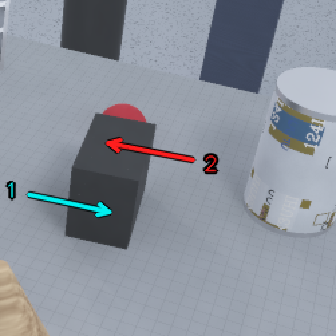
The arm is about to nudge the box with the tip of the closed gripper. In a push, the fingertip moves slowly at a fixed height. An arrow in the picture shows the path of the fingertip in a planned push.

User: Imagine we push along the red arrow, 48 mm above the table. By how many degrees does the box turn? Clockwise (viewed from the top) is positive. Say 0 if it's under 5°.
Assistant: -47
